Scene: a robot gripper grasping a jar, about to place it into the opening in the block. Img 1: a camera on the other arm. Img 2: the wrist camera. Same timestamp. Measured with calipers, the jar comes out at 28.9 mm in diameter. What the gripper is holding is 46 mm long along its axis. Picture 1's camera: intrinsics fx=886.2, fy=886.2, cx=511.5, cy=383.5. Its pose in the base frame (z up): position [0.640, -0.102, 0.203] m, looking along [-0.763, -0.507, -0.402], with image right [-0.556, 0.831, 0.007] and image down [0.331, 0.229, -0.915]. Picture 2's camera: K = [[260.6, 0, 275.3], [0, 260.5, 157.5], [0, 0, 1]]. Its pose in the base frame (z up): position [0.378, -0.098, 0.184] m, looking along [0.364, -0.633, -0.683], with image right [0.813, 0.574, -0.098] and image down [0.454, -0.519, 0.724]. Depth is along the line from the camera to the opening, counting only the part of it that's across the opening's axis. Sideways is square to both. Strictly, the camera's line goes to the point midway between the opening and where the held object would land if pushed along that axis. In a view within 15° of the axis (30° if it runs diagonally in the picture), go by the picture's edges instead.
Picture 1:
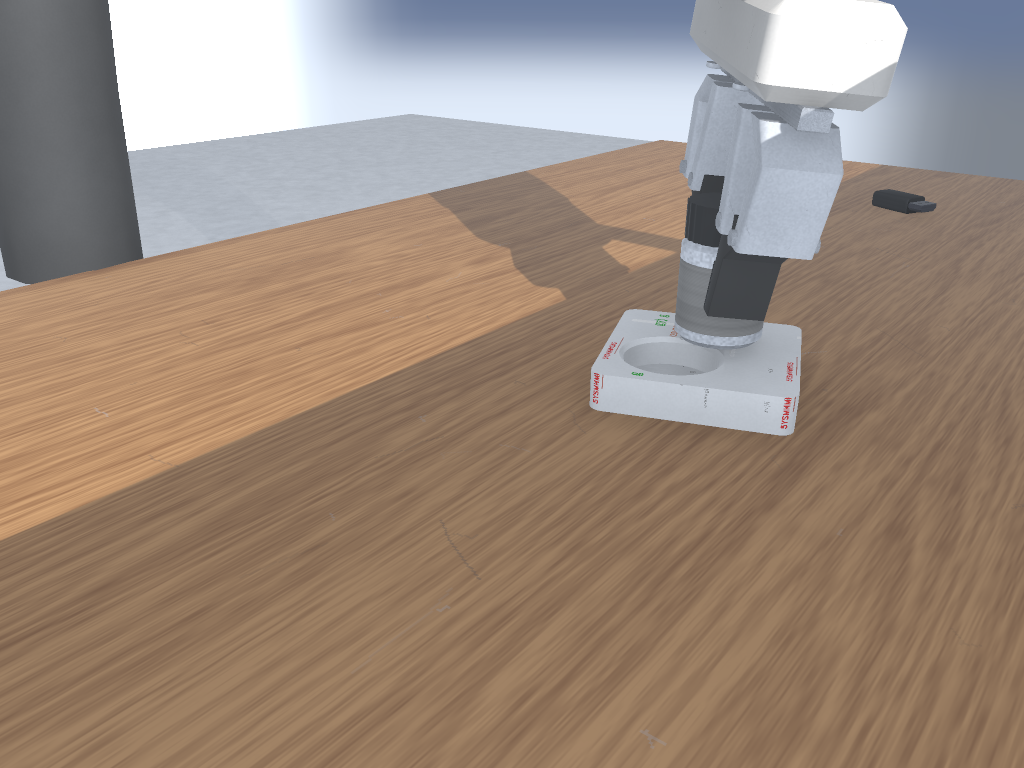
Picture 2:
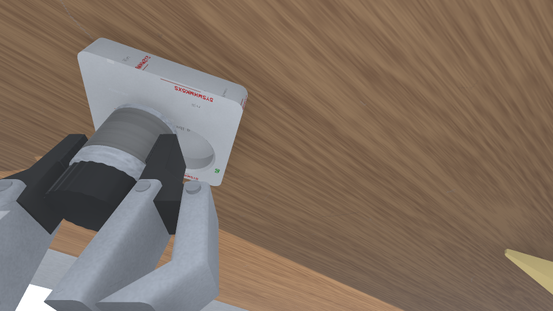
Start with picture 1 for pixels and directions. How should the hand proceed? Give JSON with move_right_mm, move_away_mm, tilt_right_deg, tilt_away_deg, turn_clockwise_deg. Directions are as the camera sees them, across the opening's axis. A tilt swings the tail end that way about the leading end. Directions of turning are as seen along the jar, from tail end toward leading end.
{"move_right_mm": -14.3, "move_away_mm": -14.4, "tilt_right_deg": 0, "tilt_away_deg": 0, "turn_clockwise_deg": 0}
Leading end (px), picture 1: (717, 335)
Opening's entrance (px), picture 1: (671, 354)
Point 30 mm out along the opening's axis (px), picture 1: (678, 266)
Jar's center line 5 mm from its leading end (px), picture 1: (718, 322)
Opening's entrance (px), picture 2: (182, 151)
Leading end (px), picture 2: (148, 127)
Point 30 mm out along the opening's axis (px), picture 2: (158, 200)
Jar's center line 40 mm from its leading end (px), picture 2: (99, 200)
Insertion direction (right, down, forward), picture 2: [0.10, -0.72, 0.68]
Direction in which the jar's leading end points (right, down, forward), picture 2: [0.10, -0.72, 0.68]
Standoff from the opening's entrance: 2.7 mm
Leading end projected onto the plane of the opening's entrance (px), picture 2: (150, 123)
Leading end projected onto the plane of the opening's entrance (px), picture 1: (716, 343)
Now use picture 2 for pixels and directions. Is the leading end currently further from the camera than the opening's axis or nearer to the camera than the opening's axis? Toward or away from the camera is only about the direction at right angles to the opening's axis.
Nearer
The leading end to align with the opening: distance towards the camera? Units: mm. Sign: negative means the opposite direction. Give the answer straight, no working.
-7.9
